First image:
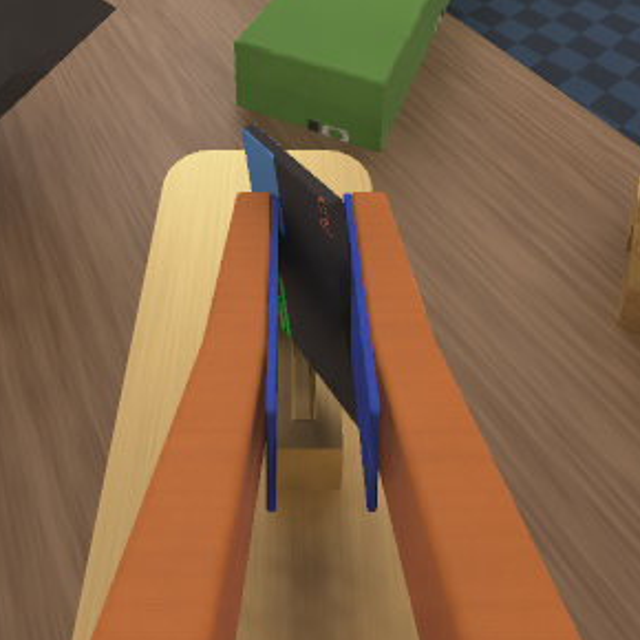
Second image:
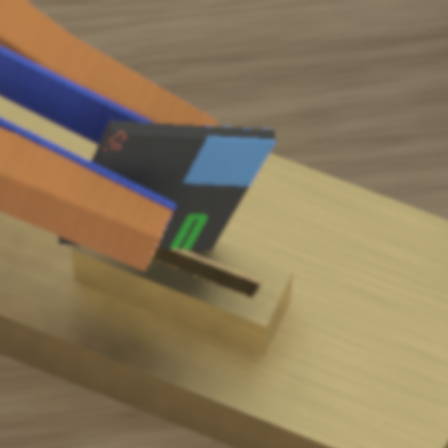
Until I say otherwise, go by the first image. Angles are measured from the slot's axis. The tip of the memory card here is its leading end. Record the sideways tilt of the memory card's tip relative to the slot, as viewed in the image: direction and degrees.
Right, 8°
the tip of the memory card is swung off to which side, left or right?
right
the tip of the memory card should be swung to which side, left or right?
left
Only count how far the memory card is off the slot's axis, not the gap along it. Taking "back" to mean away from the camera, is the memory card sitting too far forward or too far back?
too far forward
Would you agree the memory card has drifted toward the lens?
Yes
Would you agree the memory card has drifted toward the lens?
Yes
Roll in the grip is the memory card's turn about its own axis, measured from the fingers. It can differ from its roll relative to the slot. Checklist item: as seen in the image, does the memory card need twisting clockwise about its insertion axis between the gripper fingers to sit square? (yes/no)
Yes
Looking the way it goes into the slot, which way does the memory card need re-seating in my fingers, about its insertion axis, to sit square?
Clockwise
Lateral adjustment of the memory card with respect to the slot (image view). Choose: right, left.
Left
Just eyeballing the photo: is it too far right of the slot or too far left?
It's too far right.
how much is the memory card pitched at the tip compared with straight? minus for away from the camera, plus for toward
+14°
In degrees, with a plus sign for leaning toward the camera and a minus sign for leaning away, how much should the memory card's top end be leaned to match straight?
+14°
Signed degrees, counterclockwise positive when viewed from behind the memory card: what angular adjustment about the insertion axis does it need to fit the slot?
-30
